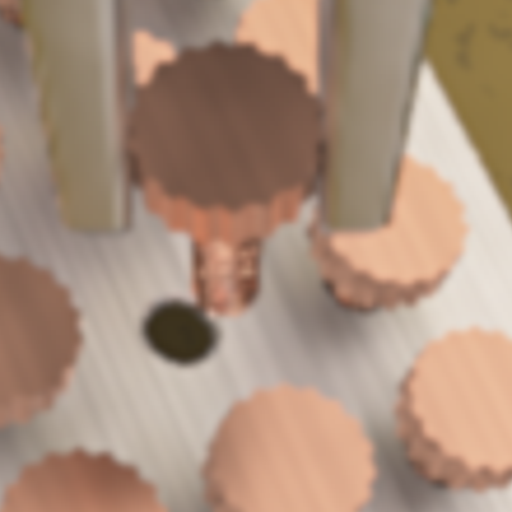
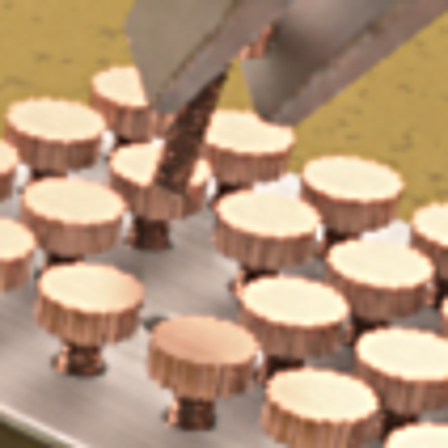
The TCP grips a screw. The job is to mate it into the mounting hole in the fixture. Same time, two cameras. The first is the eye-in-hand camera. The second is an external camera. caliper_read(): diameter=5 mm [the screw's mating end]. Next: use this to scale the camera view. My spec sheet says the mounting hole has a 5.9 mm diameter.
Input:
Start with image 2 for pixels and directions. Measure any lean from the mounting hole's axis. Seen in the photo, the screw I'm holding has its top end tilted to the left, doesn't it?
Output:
No

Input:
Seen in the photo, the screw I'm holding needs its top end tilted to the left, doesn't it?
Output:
Yes

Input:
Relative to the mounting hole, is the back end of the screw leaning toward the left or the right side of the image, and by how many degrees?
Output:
Toward the right side, 8.5 degrees

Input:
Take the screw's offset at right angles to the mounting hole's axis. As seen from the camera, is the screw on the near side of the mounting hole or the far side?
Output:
far

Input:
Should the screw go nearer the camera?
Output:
Yes

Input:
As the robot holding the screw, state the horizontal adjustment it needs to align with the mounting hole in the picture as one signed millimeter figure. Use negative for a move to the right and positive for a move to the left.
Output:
-2.7 mm

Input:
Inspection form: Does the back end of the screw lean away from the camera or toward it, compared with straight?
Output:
The back end leans 9.3° away from the camera.

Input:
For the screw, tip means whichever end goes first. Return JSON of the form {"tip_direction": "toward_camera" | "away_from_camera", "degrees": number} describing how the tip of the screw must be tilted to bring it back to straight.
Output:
{"tip_direction": "away_from_camera", "degrees": 9.3}

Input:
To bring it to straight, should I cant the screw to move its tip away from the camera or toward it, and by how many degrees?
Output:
Tip away from the camera, 9.3°
